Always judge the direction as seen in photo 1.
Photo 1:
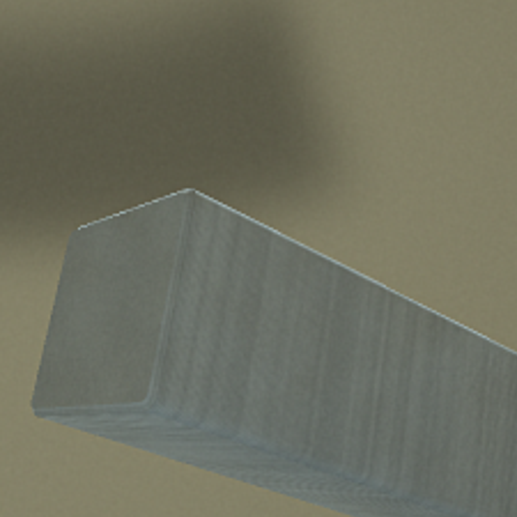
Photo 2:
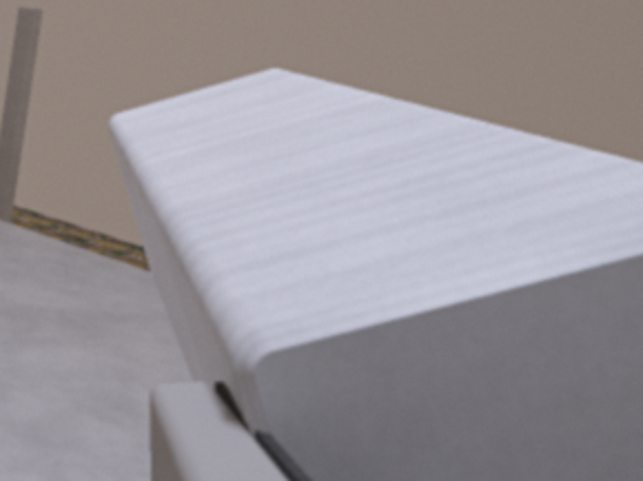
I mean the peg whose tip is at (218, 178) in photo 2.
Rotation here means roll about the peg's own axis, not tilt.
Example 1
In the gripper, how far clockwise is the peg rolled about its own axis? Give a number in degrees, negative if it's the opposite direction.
16
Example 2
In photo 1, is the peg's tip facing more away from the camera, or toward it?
toward
